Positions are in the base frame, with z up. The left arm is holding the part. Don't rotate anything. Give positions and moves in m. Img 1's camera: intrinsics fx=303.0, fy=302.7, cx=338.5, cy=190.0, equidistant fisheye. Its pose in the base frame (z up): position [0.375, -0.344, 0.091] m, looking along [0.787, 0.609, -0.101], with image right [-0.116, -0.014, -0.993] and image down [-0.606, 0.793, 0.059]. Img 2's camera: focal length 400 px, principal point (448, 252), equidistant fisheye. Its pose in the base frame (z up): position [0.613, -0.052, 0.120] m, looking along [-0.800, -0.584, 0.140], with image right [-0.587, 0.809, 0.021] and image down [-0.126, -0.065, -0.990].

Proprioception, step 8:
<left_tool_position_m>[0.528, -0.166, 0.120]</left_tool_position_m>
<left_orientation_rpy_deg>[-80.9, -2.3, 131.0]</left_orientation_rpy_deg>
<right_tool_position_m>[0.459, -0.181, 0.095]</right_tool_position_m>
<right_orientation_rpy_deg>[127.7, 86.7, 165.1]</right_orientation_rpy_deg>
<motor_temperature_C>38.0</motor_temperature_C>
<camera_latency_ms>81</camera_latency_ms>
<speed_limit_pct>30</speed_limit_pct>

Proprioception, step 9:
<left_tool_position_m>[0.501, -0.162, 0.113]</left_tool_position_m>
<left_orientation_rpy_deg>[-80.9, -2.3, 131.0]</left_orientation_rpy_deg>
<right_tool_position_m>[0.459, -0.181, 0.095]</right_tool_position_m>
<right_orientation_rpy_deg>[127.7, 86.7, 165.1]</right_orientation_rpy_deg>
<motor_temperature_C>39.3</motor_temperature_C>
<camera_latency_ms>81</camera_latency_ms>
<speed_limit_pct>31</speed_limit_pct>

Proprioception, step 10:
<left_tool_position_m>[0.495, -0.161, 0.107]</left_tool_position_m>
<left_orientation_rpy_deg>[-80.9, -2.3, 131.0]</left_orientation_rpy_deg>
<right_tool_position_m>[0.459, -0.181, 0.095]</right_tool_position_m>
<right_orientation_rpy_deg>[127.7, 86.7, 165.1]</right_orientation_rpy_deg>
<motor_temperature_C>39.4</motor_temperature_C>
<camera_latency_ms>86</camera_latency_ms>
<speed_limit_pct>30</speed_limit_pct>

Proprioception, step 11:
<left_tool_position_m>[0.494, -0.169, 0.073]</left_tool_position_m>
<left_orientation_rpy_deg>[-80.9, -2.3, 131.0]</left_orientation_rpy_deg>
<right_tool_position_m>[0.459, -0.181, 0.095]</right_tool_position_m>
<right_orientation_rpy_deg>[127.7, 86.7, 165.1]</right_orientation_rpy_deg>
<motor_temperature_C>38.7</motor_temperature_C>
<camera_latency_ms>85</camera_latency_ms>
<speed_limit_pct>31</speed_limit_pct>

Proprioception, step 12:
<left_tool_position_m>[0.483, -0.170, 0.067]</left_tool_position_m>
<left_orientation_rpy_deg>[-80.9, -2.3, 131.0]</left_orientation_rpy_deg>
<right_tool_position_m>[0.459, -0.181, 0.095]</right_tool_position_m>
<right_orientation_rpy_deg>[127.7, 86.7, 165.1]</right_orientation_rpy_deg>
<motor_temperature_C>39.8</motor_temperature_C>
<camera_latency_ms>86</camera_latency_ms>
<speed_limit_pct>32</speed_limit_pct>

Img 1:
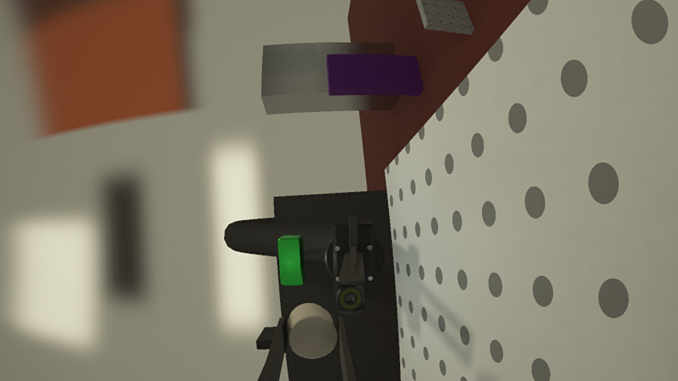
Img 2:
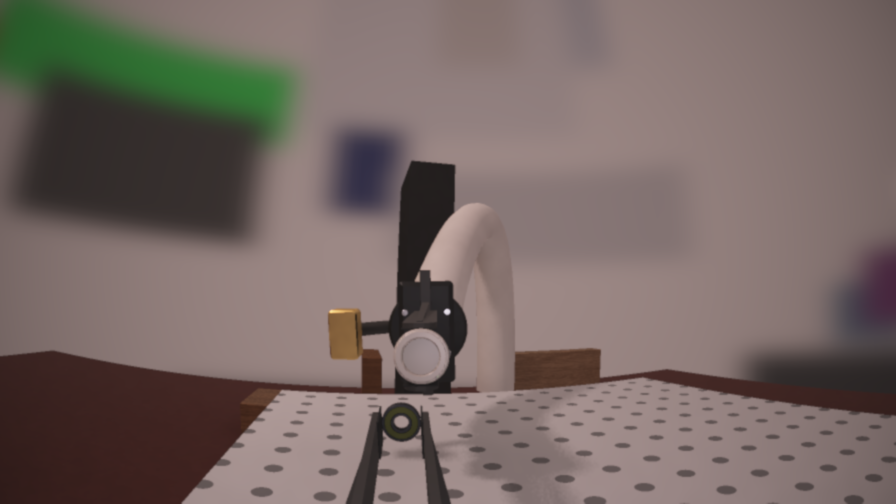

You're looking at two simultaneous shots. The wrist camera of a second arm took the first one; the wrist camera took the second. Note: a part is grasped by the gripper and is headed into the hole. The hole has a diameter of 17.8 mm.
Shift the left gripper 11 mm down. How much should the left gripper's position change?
[0.000, 0.000, -0.011]
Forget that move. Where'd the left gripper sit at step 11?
[0.494, -0.169, 0.073]
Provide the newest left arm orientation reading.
[-80.9, -2.3, 131.0]
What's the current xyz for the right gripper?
[0.459, -0.181, 0.095]
